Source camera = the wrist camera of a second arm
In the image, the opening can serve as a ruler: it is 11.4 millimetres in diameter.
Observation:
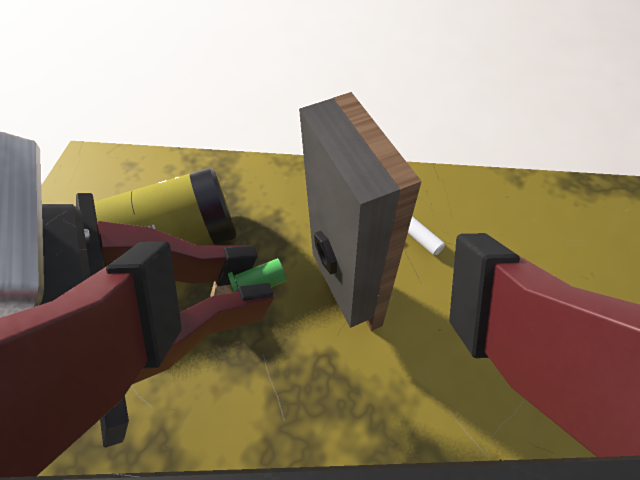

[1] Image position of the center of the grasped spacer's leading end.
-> (282, 269)
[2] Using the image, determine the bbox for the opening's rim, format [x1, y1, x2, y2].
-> [317, 242, 326, 265]
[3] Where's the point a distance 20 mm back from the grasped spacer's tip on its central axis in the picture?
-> (240, 286)
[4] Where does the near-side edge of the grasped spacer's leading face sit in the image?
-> (283, 269)
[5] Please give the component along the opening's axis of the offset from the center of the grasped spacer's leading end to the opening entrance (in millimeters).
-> 20 mm
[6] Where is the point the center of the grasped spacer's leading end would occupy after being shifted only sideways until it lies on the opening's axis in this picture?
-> (282, 269)
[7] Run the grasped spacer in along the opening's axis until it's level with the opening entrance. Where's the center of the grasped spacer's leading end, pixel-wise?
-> (321, 253)
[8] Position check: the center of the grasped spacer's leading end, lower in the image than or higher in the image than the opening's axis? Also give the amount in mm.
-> 0 mm
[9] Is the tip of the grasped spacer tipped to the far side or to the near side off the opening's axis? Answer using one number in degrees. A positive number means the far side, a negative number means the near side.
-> 0
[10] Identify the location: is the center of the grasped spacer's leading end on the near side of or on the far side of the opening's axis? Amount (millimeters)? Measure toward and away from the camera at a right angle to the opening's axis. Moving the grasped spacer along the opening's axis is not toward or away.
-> Unclear from this view: probably between 9 mm to the near side and 2 mm to the far side. I'd look again from closer, or from another side.
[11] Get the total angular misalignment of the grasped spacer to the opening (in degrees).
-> 0 degrees
